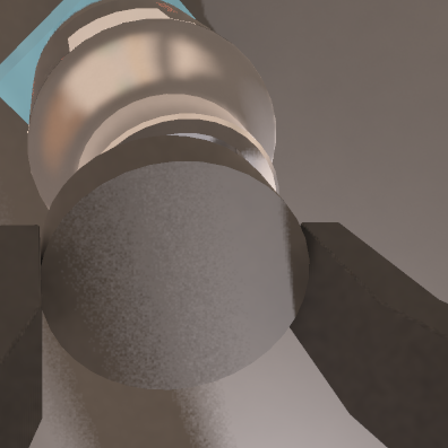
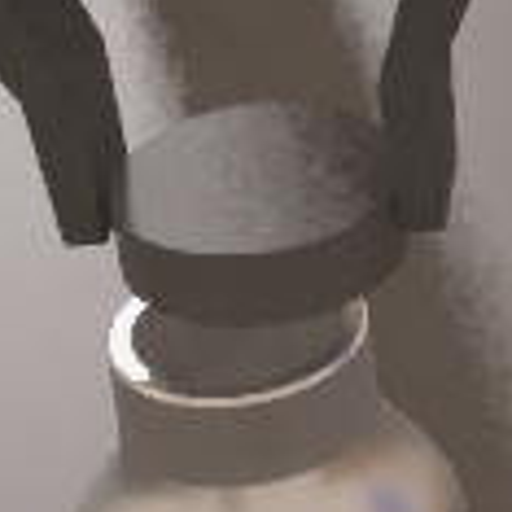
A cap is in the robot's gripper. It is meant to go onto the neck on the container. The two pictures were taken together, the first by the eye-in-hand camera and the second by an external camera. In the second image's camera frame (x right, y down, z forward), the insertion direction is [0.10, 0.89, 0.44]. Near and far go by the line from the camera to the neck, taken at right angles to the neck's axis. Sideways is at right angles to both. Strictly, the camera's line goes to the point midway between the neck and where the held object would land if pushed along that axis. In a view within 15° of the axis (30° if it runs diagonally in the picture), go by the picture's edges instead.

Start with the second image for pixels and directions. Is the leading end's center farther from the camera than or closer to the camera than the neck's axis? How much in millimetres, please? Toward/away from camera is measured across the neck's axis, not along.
0.2 mm farther

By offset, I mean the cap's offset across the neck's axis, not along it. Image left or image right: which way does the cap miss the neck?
Image right

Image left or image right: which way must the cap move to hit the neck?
Image left

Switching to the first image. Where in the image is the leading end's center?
[160, 249]

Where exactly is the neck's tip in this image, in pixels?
[179, 210]

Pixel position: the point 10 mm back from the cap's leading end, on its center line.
[168, 273]

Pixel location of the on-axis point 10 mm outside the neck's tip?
[188, 230]

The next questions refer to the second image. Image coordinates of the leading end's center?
[266, 246]

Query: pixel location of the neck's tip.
[236, 325]

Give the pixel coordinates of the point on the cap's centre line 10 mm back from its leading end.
[259, 196]

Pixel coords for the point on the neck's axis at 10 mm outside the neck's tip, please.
[229, 276]

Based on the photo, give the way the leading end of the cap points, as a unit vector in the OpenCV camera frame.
[0.10, 0.89, 0.44]

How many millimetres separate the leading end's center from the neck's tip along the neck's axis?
14.9 mm

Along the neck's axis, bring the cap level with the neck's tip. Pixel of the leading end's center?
[275, 318]

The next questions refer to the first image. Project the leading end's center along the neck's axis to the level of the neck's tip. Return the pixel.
[149, 218]
